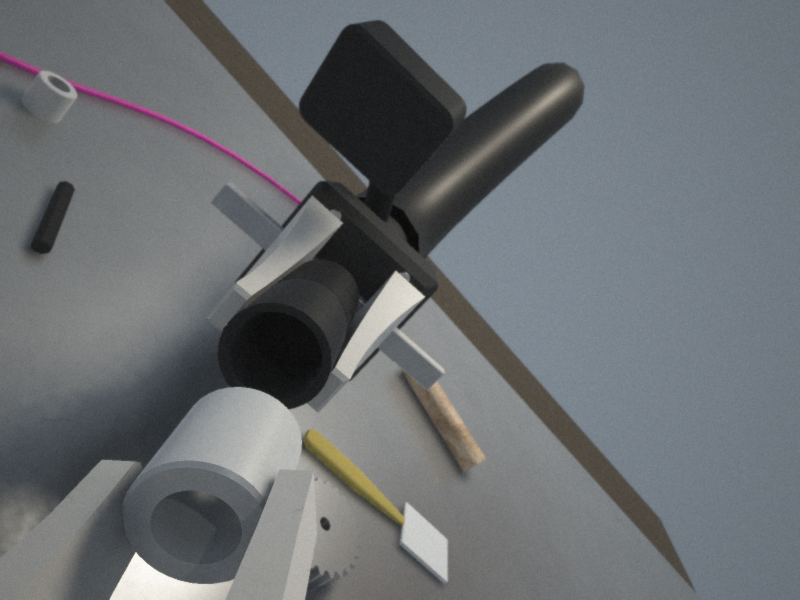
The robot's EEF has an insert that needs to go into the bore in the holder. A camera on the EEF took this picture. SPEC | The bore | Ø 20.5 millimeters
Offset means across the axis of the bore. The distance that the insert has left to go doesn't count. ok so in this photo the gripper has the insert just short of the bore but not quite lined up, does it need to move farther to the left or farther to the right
farther to the left
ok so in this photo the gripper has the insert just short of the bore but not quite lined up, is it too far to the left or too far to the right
too far to the right
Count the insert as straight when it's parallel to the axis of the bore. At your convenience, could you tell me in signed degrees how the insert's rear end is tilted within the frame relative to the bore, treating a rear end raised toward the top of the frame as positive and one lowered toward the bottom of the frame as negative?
-4°
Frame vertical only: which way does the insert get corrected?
Toward the top
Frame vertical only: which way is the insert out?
Toward the bottom
